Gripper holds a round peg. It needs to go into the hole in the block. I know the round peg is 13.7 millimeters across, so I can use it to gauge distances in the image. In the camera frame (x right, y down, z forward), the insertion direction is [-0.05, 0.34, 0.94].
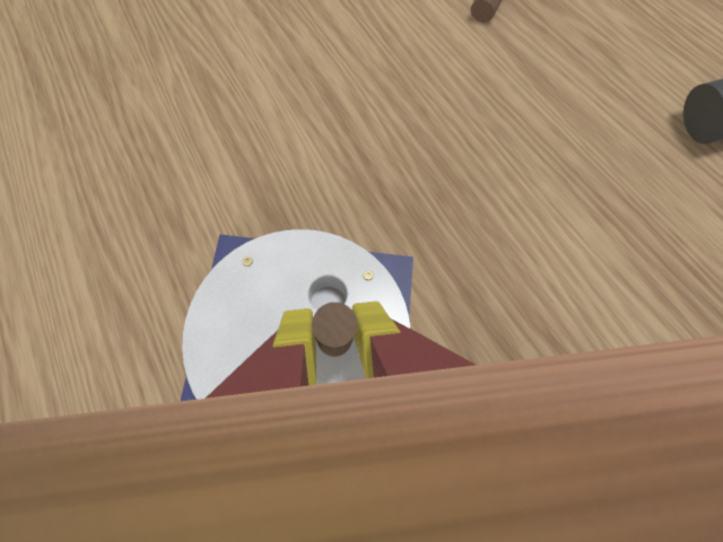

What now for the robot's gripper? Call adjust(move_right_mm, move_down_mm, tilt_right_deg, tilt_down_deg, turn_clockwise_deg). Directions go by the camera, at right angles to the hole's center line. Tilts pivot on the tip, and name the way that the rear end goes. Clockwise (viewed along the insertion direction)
adjust(-3.0, -18.4, 0, -5, 0)
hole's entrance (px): [328, 293]
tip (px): [334, 338]
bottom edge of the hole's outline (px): [327, 312]
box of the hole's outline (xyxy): [308, 275, 347, 312]
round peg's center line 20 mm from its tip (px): [334, 332]
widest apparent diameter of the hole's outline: 38 px
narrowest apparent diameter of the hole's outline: 36 px
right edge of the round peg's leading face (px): [352, 338]
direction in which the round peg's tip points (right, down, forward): [-0.06, 0.26, 0.96]
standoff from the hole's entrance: 0.7 mm
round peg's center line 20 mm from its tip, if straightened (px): [334, 327]
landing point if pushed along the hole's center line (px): [334, 339]
